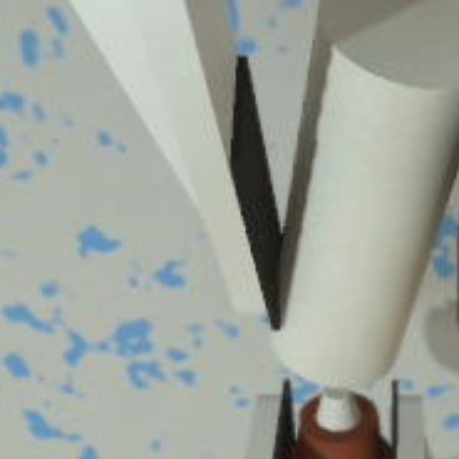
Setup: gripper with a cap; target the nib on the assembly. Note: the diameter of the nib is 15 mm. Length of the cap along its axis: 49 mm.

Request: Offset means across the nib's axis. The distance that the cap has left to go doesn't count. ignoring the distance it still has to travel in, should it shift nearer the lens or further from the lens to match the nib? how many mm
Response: further from the lens, 3.5 mm

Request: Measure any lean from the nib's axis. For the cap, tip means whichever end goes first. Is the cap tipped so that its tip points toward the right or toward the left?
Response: Its tip points toward the left.

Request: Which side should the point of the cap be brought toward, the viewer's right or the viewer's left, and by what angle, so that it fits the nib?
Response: The viewer's right, 12°

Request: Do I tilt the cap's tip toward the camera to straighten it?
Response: Yes.
